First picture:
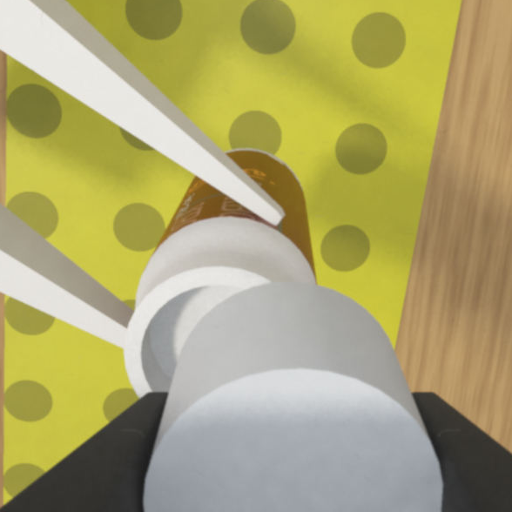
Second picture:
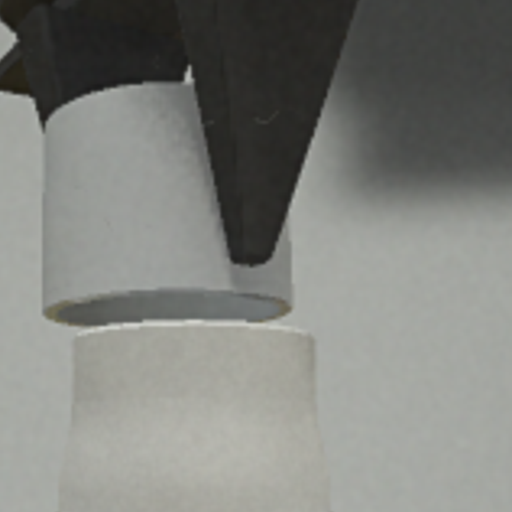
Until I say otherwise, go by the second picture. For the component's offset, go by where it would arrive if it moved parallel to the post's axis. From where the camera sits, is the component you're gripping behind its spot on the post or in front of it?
Behind
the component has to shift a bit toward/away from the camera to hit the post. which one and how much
toward, 13 mm
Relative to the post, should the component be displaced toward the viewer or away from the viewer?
Toward the viewer
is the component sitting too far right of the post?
no
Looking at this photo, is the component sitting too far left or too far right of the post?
It's sitting too far left.
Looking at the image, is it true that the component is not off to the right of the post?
Yes
